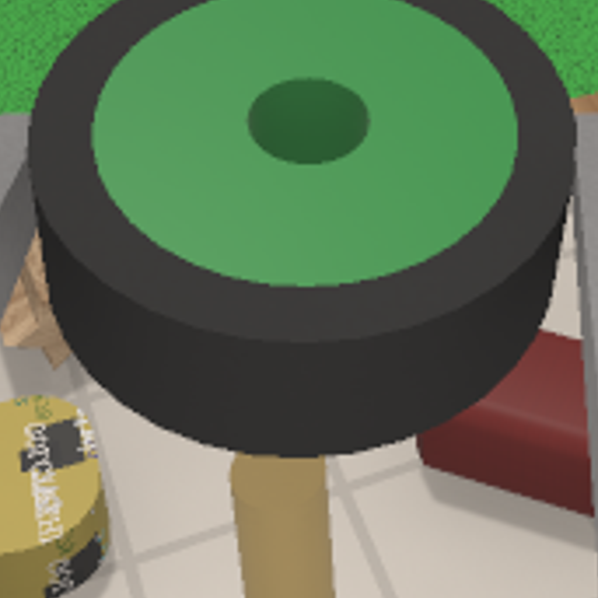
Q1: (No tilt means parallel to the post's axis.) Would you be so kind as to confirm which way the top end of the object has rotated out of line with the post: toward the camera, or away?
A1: Toward
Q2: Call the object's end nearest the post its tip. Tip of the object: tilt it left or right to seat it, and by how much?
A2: Right by 3°
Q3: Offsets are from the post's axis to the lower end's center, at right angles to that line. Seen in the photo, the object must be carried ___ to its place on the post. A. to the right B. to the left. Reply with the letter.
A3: B
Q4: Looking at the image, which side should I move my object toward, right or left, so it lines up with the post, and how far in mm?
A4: Left, 5 mm
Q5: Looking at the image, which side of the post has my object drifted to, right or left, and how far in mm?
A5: Right, 5 mm
